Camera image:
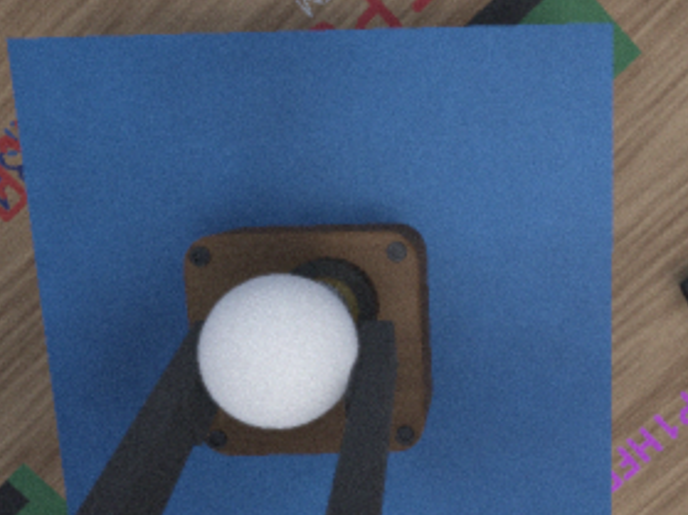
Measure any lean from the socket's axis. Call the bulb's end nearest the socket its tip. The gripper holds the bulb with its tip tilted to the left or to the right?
The tip is tilted to the left.
